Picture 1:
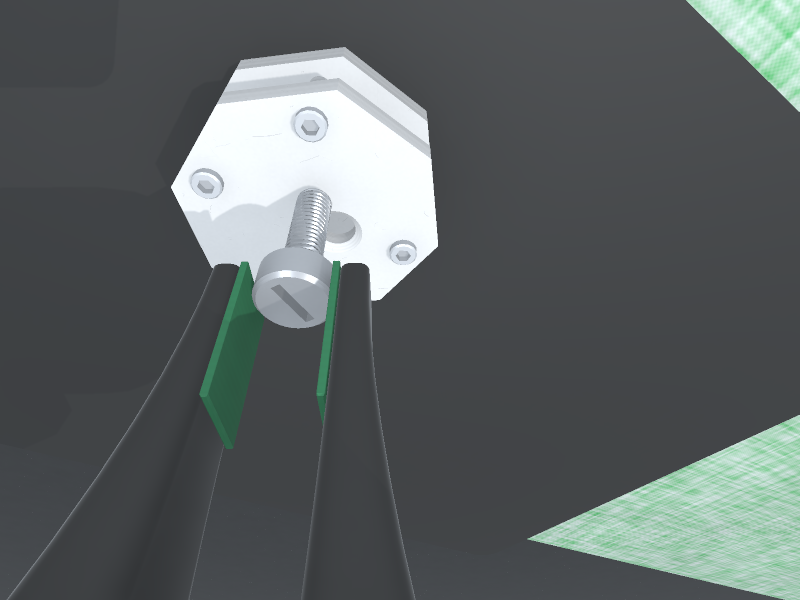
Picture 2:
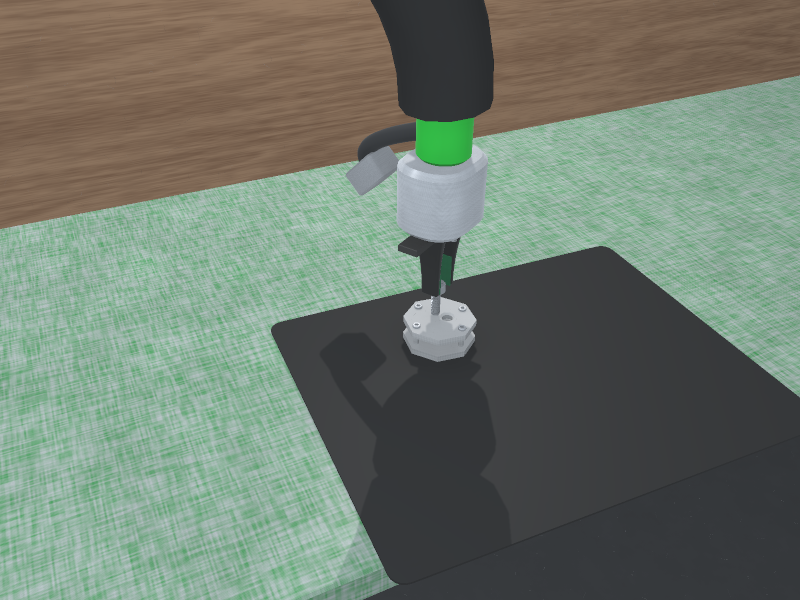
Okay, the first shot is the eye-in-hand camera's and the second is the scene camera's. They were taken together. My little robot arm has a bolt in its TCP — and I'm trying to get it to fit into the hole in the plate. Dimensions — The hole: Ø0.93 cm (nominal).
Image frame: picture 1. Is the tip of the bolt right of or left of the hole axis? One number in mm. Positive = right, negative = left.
-5.9
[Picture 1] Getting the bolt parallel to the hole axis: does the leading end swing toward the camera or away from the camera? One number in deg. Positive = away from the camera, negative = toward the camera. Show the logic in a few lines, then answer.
Leading end at (314,202)
30 mm back along its center line: (294,297)
If it were straight, that would be at (296,296)
The difference has a component of 1.9 px away from the camera
At about 3.77 px/mm, that's 1.9 / 3.77 = 0.5 mm
Its tail end leans asin(0.5 / 30) = 1° that way, so its leading end points toward the camera
Answer: 1
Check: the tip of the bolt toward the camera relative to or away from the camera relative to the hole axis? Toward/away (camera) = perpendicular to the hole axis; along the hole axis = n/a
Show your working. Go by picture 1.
Picture 1: leading end at (314,202), hole at (335,232)
Picture 2: leading end at (435,313), hole at (447,316)
Let g be the gap along the axis, d the offset away from picture 1's camera, and s the offset to the right in picture 1
s ≈ -5.9 mm
In picture 1 it looks -6.1 mm out along the axis: 0.62 g + 0.78 d + 0.03 s = -6.1
In picture 2 it looks 2.4 mm out along the axis: 0.81 g - 0.39 d + 0.44 s = 2.4
Solving: g = 1.8 mm, d = -9.0 mm
Answer: Toward
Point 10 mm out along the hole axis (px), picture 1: (332,259)
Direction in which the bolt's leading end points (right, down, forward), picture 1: [0.01, -0.72, 0.69]
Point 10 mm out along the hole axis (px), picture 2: (447,307)
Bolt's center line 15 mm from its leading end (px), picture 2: (435,299)
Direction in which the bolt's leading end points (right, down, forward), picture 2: [-0.01, 0.81, 0.59]
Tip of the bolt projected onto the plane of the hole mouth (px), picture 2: (435,314)
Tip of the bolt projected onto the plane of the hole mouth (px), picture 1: (315,197)
